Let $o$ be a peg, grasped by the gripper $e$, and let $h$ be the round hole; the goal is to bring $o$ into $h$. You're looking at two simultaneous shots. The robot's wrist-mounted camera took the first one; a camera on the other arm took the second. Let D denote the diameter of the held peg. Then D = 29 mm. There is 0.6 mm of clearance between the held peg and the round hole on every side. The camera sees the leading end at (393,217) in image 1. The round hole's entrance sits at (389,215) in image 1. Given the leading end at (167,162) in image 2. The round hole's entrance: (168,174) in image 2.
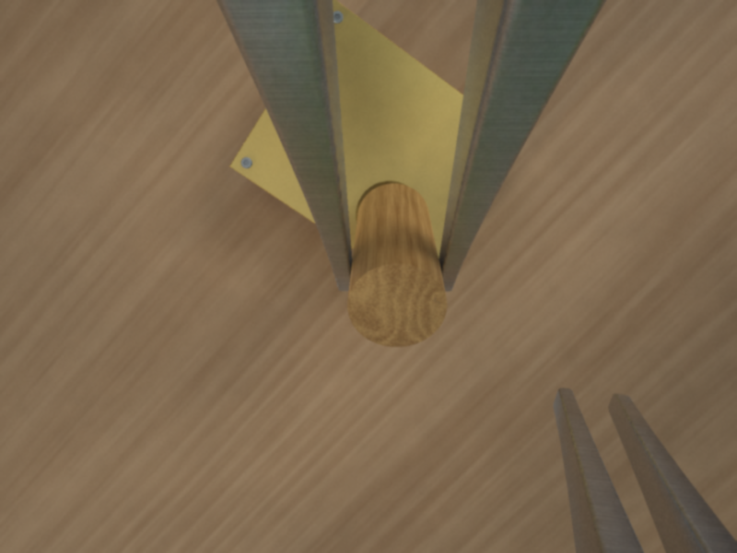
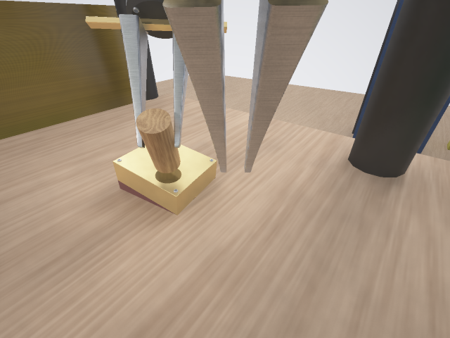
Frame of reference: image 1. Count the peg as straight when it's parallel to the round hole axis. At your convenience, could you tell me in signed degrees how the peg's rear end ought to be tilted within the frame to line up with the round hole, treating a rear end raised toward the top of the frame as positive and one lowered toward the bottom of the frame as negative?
+21°
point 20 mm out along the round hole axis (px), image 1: (393,217)
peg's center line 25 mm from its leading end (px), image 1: (394,245)
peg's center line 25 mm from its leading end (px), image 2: (163,148)
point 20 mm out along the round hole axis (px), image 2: (167,161)
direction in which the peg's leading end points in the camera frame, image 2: [-0.06, 0.51, 0.86]
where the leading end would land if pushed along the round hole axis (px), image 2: (168,174)
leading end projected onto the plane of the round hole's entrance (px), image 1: (389,216)
